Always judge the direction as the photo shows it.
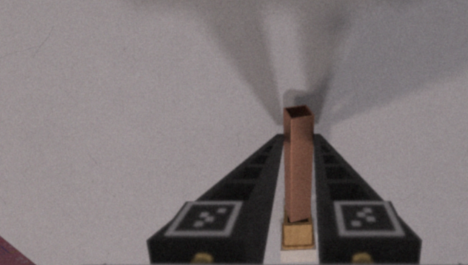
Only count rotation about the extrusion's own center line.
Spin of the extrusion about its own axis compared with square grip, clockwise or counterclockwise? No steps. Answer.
counterclockwise

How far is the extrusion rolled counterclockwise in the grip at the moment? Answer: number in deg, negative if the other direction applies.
20
